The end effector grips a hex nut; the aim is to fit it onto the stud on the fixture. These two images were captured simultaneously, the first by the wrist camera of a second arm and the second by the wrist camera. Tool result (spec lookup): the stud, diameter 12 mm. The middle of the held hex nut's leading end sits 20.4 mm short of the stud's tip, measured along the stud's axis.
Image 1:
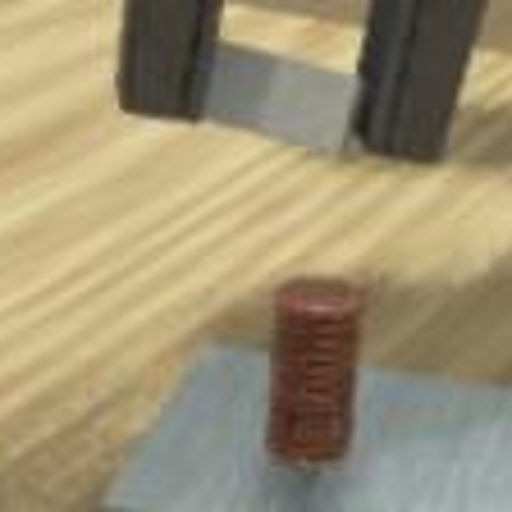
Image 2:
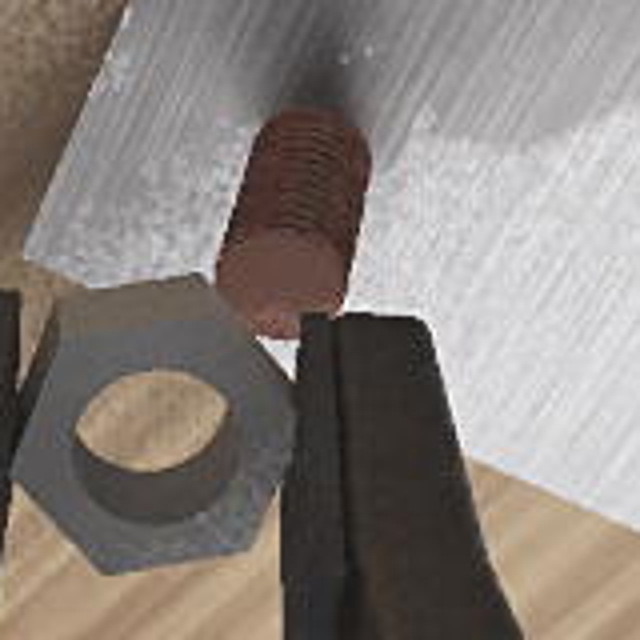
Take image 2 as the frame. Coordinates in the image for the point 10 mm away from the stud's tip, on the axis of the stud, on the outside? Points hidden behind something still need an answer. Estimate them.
(261,353)

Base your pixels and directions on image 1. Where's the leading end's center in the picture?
(269,137)

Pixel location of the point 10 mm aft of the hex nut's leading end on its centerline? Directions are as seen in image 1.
(290,61)

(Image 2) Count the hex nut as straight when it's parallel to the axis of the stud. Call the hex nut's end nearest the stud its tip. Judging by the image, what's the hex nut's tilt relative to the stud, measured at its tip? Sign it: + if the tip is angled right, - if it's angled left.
-11°

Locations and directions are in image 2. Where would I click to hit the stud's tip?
(278,287)

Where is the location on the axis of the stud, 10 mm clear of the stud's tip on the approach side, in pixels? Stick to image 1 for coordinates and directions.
(324,219)

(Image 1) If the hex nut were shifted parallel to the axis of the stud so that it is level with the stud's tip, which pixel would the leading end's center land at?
(260,286)

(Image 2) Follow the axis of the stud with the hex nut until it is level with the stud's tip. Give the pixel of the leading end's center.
(193,259)

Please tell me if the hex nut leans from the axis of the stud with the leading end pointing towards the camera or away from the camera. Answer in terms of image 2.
away

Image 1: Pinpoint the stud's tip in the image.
(319,291)

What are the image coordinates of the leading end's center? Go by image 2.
(147,397)

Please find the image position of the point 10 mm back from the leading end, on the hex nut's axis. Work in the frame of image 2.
(157,448)

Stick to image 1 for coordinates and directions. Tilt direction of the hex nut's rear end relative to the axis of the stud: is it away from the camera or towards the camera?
away

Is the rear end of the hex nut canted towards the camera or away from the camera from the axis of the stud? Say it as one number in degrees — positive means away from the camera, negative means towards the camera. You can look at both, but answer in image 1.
17
